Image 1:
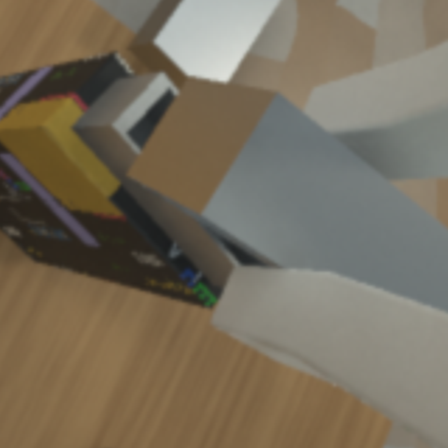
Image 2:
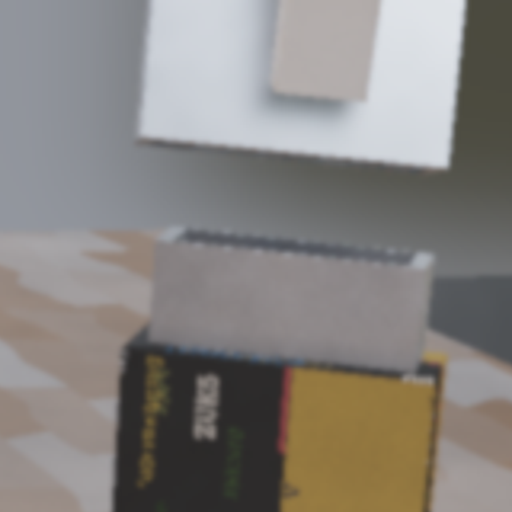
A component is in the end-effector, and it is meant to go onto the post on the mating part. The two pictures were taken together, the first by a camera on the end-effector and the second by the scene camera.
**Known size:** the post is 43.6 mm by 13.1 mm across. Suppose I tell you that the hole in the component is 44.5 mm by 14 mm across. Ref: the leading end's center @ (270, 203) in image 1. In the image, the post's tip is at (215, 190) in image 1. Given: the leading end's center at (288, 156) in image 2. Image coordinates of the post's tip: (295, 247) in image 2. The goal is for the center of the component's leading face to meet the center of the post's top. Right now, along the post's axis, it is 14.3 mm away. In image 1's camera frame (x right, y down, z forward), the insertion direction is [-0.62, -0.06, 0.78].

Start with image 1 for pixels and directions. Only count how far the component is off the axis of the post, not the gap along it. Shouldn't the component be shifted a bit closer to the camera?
Yes
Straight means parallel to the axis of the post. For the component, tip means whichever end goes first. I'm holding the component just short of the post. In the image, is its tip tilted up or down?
Up
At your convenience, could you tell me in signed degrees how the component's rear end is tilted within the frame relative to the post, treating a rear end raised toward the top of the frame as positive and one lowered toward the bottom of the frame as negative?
-10°
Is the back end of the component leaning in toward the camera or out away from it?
toward
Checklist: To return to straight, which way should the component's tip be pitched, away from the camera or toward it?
The tip should be pitched 7° toward the camera.
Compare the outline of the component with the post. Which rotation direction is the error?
Counterclockwise
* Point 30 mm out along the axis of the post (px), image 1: (325, 196)
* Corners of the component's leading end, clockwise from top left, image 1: (188, 75), (388, 226), (338, 309), (125, 174)
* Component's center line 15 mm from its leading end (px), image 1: (318, 223)
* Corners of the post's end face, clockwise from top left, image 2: (154, 239), (171, 226), (433, 254), (425, 268)
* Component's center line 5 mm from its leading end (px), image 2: (291, 125)
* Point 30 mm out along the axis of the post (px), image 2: (310, 58)
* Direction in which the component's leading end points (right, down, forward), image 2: [-0.09, 0.99, 0.10]
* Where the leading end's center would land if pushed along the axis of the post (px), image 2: (281, 245)
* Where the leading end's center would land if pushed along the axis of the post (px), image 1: (222, 199)
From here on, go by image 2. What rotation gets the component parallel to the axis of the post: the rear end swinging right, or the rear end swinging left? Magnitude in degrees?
1° left
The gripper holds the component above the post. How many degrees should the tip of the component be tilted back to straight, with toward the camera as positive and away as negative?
-12°
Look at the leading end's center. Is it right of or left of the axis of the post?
Left
